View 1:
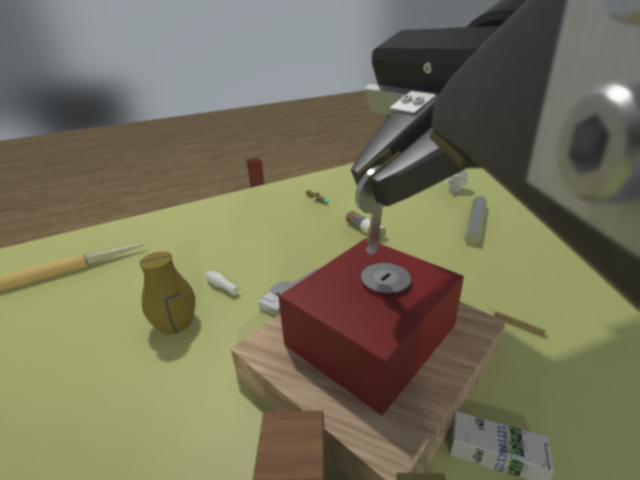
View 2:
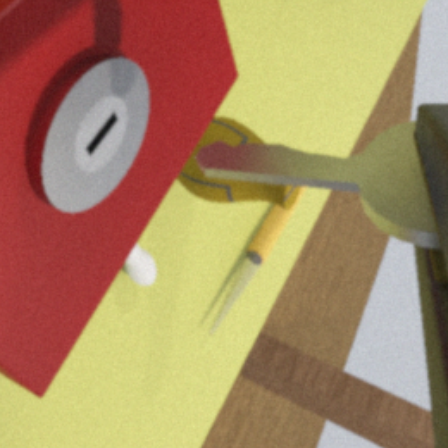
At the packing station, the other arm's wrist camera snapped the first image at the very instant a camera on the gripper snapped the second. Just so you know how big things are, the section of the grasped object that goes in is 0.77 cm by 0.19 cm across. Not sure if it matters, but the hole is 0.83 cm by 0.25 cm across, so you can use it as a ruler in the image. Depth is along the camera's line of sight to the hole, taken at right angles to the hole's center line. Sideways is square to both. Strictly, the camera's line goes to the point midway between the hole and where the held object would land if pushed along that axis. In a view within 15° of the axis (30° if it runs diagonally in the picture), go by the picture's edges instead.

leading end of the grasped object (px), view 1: [371, 253]
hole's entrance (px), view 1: [385, 276]
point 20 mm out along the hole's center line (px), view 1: [387, 246]
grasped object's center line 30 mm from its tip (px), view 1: [375, 209]
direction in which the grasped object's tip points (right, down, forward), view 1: [0.03, 0.75, 0.66]
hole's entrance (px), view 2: [102, 133]
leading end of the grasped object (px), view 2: [199, 155]
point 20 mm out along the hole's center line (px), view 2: [196, 166]
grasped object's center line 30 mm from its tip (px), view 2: [360, 169]
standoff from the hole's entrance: 0.0160 m
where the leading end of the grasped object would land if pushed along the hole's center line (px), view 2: [129, 131]
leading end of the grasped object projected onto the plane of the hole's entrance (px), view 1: [370, 276]
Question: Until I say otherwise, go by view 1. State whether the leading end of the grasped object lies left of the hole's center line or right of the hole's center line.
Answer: left
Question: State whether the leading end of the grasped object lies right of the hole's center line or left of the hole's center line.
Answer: left
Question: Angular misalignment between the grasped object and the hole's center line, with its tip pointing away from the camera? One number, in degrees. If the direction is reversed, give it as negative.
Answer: 12
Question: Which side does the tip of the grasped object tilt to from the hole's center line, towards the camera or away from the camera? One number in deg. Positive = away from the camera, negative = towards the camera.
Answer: 12
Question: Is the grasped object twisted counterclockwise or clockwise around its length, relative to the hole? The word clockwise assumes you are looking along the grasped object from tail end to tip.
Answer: clockwise
